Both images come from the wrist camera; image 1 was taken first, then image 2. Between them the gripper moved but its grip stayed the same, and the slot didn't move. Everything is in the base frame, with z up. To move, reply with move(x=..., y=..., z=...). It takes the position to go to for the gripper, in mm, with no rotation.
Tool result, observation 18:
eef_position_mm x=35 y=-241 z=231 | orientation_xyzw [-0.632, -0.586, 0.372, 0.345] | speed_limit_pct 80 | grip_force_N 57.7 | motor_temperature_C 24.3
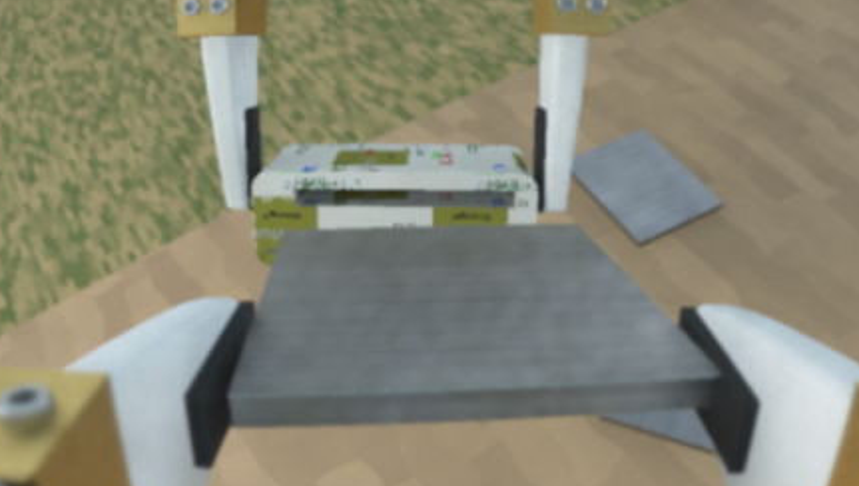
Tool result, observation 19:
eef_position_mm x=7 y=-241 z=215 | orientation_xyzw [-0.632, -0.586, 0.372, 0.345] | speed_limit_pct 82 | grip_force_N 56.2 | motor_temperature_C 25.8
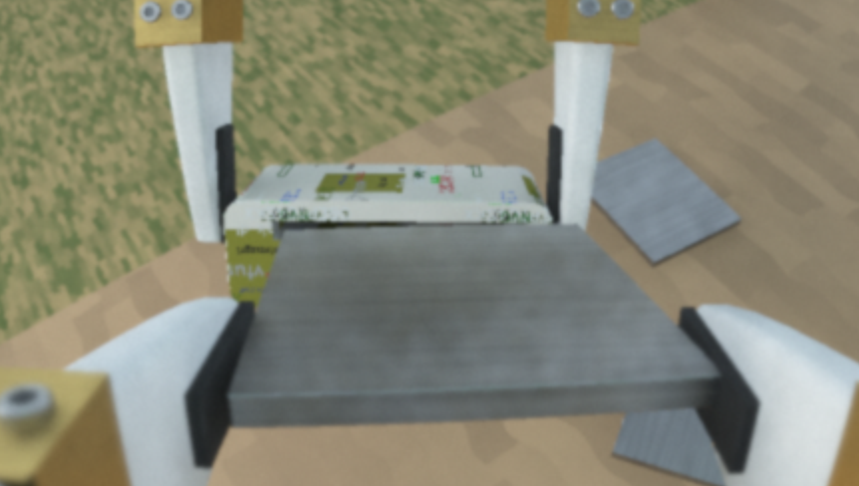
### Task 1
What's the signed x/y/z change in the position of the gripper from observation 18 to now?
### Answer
x=-28 y=0 z=-16

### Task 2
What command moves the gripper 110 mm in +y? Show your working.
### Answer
Now at x=7 y=-241 z=215
Move by x=0 y=110 z=0
x: 7 + 0 = 7
y: -241 + 110 = -131
z: 215 + 0 = 215
=> move(x=7, y=-131, z=215)
